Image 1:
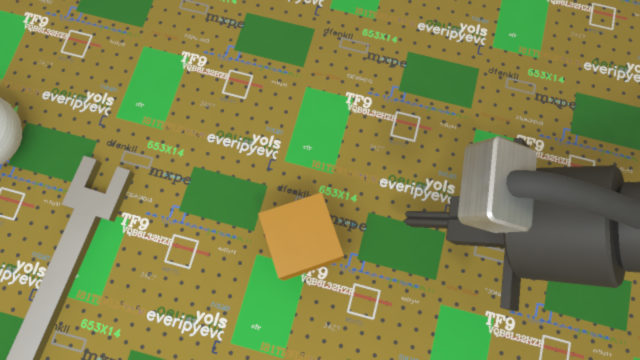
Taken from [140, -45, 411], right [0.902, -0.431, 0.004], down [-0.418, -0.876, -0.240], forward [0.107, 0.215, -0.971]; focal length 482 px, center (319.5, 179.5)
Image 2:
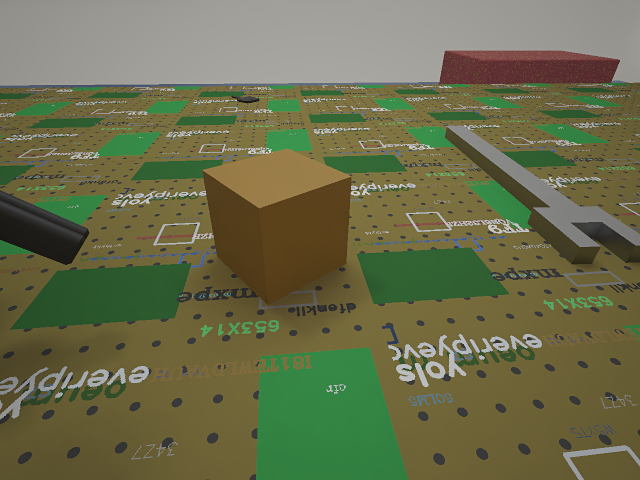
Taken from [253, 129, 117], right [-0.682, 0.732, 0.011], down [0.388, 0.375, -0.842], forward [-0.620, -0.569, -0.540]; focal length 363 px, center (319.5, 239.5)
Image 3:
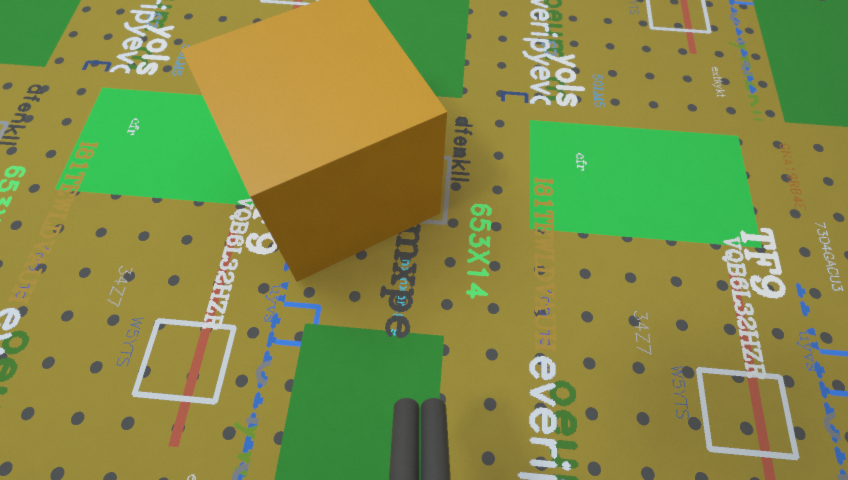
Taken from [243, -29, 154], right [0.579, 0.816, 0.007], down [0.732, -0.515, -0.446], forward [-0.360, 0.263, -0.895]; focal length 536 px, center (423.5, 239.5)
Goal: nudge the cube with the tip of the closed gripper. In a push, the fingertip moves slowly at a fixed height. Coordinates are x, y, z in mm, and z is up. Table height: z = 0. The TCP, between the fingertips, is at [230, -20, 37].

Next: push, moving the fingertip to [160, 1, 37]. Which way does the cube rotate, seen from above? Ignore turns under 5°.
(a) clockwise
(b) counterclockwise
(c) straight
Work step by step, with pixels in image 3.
The push goes from [419, 420] to [330, 148].
In image 3, it goes mostly up.
The center of mass is at [325, 141]. Projected to the push's height, it's at [319, 116].
The push's line passes through the center of mass.
Pushing up, through the center of mass, slides it with almost no turn.
Answer: c
